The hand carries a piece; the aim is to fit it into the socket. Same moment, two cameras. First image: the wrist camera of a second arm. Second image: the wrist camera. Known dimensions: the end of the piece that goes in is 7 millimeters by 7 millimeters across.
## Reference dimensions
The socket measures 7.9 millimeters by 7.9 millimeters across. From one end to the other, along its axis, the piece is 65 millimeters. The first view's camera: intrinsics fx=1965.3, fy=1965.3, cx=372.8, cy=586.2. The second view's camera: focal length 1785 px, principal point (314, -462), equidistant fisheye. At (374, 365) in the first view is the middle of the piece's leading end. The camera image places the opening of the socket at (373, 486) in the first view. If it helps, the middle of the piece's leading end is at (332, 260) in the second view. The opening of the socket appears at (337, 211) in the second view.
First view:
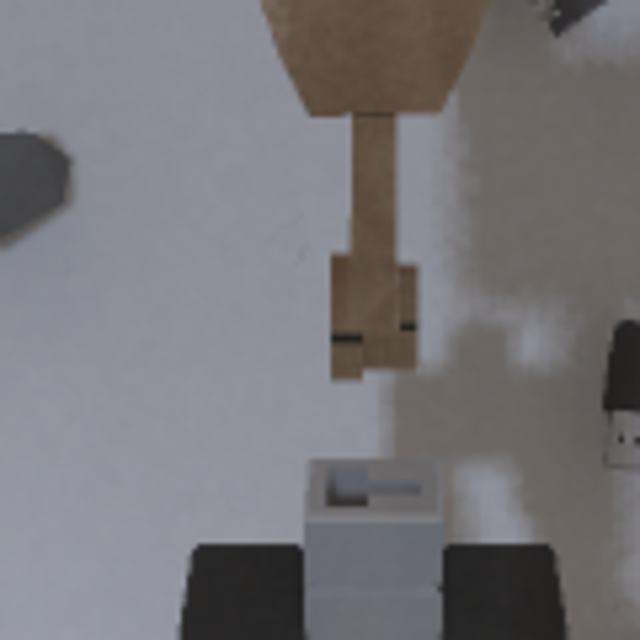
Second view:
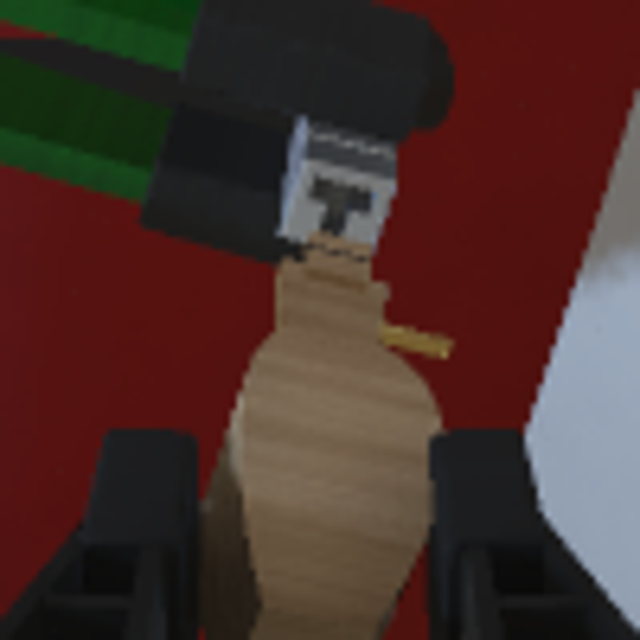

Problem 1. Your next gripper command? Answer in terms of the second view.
It's lined up and straight, so push it straight in.
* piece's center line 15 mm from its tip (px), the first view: (374, 187)
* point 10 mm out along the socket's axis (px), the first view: (373, 377)
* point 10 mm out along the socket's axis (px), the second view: (334, 254)
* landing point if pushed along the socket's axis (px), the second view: (336, 211)
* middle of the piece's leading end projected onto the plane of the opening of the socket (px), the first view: (374, 487)
